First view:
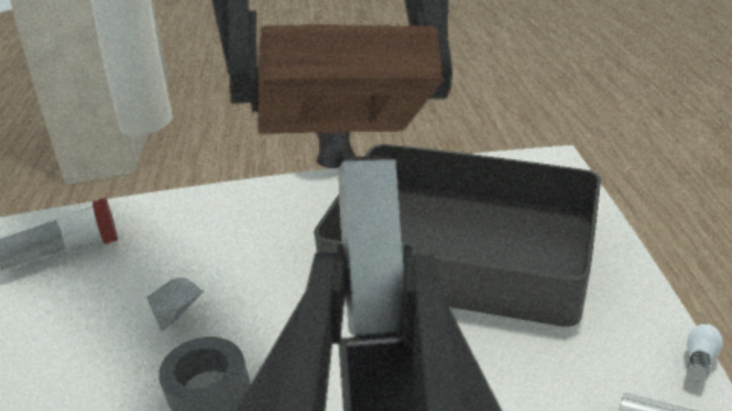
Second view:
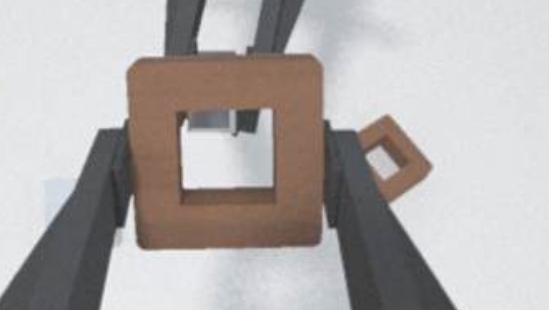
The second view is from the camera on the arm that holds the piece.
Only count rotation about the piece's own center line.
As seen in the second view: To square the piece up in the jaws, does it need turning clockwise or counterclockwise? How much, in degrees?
1.7 deg clockwise

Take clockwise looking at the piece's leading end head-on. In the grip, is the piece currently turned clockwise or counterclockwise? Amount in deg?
1.7 deg clockwise

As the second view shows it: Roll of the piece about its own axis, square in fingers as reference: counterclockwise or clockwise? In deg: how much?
1.7 deg counterclockwise

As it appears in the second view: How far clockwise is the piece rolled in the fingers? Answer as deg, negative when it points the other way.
-1.7
